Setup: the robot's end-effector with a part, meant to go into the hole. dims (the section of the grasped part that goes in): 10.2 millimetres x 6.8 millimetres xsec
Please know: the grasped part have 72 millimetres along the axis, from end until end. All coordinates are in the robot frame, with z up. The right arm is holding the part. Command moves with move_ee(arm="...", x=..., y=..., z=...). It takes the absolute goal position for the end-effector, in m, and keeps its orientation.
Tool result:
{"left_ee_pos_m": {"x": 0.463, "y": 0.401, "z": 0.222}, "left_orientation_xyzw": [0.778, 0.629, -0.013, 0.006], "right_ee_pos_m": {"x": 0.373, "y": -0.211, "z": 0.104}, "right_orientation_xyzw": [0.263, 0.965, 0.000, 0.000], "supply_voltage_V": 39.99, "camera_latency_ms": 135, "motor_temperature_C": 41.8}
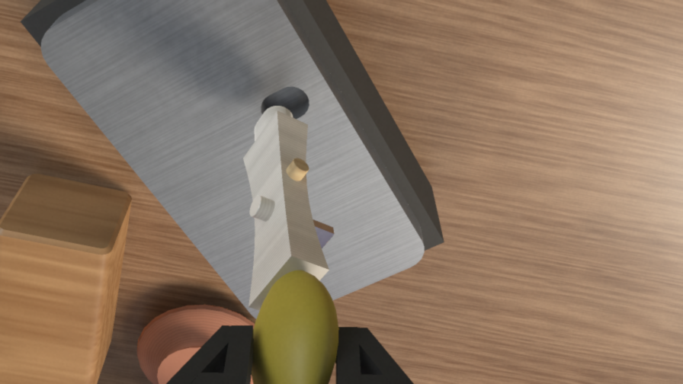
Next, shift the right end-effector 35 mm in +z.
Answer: move_ee(arm="right", x=0.373, y=-0.211, z=0.139)
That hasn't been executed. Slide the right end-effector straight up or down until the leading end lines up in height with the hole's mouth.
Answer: move_ee(arm="right", x=0.373, y=-0.211, z=0.096)
